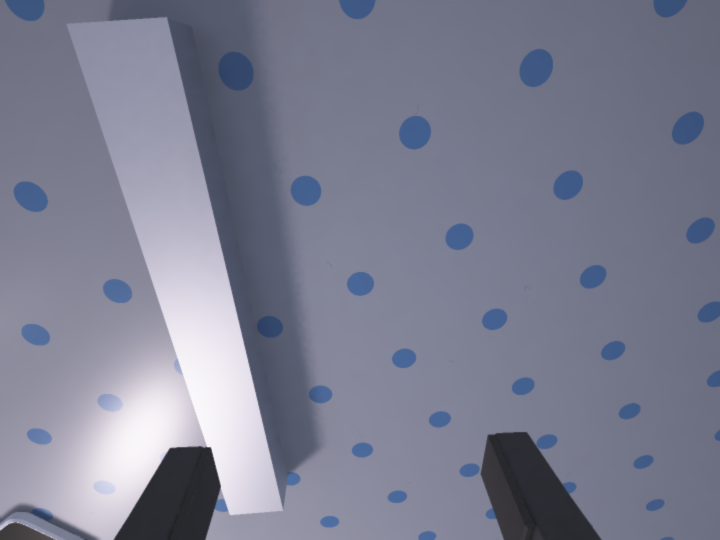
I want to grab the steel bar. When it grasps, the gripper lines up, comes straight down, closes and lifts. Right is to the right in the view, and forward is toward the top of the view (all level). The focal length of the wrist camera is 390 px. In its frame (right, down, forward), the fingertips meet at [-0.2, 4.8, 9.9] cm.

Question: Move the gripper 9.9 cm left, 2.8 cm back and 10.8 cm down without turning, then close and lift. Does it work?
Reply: No.
